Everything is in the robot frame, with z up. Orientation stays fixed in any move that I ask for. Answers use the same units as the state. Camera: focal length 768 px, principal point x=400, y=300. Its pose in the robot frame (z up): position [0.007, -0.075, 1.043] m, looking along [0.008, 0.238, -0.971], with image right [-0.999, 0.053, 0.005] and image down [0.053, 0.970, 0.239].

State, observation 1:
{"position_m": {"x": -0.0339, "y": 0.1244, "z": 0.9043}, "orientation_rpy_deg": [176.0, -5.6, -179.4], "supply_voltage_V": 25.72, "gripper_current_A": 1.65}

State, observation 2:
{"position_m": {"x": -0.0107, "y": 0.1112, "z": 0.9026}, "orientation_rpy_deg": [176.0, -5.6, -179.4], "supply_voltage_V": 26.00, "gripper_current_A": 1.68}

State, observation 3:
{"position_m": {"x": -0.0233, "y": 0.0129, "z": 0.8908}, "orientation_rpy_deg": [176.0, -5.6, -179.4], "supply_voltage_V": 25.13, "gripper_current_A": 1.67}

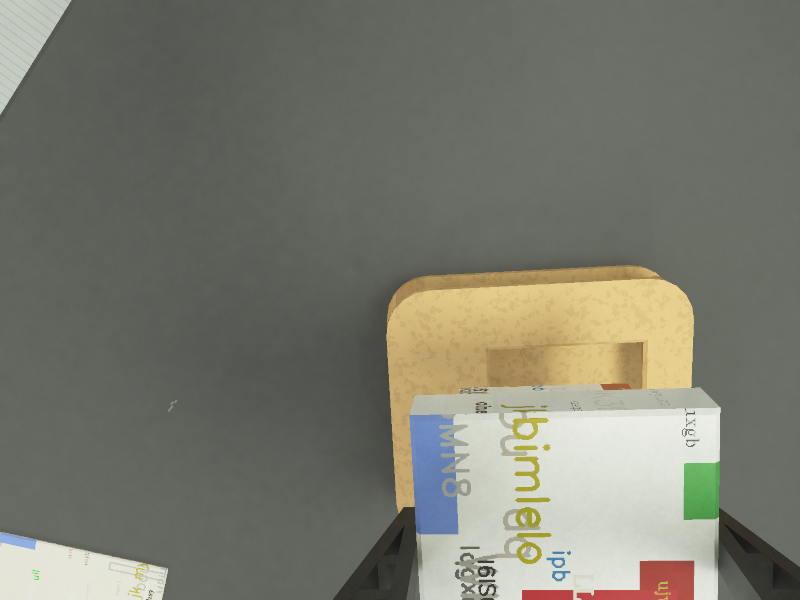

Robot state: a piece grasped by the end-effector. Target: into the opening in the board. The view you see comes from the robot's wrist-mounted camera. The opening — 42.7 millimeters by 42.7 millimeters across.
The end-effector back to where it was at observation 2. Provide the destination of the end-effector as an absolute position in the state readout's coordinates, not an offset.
{"x": -0.0107, "y": 0.1112, "z": 0.9026}
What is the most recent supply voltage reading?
25.13 V
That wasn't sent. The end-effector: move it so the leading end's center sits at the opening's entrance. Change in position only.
{"x": -0.0104, "y": -0.0028, "z": -0.0207}
